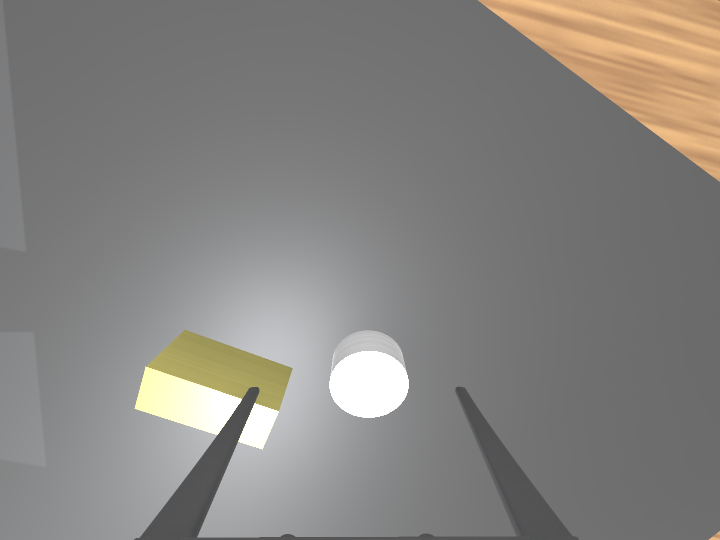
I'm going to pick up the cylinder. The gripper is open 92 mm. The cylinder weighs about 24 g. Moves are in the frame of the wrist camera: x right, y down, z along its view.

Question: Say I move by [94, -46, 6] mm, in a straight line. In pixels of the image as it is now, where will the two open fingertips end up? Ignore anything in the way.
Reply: [456, 292] and [644, 292]

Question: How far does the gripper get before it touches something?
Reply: All the way

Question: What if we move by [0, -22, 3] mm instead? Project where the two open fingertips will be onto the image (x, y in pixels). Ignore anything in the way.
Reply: [261, 341] and [453, 341]

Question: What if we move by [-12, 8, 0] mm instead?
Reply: [233, 406] and [429, 406]

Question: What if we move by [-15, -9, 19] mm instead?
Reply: [243, 360] and [416, 360]

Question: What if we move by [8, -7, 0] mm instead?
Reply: [276, 375] and [472, 375]

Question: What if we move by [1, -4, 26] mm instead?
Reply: [275, 365] and [442, 365]

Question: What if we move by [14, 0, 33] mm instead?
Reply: [301, 368] and [462, 368]
